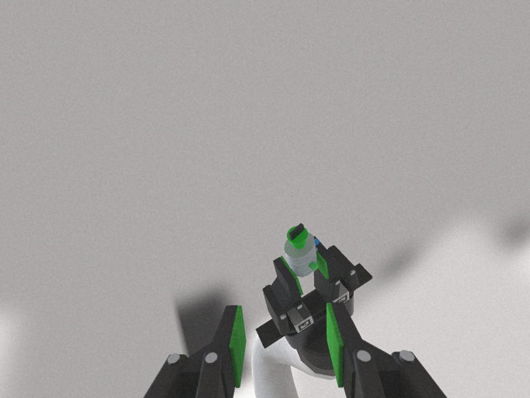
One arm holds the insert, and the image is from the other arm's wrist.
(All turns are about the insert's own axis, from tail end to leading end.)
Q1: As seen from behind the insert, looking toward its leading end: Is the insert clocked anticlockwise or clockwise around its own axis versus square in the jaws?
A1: Clockwise
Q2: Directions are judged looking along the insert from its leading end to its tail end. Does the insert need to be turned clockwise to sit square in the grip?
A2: Yes
